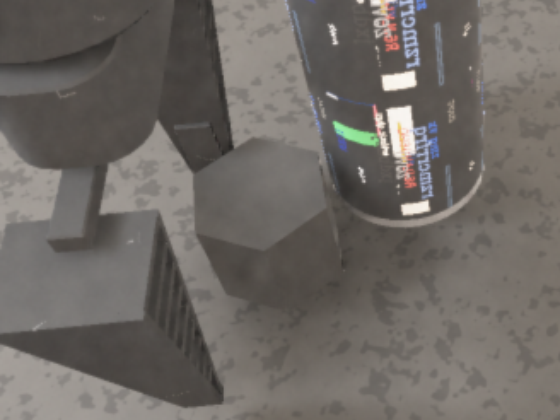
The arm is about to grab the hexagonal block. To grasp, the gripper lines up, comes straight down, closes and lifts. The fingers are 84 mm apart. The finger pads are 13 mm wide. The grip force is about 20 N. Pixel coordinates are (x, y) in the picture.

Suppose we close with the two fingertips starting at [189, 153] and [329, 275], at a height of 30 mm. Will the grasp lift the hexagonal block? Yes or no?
Yes
